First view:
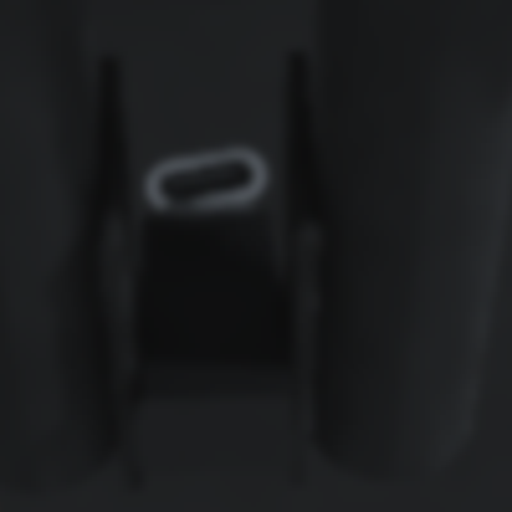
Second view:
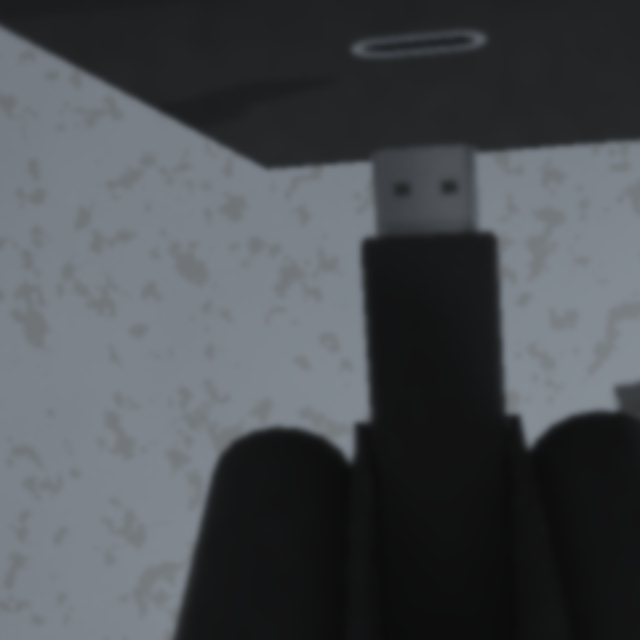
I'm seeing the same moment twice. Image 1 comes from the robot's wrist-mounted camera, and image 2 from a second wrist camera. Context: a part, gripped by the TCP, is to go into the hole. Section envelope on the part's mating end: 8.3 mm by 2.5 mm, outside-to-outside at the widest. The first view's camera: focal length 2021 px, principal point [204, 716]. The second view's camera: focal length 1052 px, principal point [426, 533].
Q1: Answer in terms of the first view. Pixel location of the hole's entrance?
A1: [206, 181]
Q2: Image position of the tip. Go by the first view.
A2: [207, 214]
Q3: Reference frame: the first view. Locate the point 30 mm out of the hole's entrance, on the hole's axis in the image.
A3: [211, 336]
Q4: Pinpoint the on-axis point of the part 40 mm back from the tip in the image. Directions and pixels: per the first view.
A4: [213, 398]
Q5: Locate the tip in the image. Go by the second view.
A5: [423, 149]
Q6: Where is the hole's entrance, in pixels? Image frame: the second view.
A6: [418, 44]
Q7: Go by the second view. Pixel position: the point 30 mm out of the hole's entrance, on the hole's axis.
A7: [437, 431]
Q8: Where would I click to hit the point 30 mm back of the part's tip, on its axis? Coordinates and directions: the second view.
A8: [443, 529]
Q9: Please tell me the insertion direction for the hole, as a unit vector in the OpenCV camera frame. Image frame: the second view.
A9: [-0.05, -0.98, -0.18]
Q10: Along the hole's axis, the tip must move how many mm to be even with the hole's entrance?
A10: 7.8 mm
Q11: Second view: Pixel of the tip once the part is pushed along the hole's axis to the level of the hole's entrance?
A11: [418, 43]
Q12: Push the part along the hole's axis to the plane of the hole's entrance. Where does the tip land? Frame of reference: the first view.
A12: [205, 178]
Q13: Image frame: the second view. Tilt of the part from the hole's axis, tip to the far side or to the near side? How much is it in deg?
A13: Far side, 5.8°
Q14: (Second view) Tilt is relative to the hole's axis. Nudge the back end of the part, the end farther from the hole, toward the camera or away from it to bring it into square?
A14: Away from it
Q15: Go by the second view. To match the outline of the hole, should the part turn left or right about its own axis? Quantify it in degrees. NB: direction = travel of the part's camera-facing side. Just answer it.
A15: Left, 9.0°
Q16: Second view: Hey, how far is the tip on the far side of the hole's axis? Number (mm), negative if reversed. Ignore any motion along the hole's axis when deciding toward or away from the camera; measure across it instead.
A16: -0.3
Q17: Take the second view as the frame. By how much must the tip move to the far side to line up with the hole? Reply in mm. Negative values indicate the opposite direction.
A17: 0.3
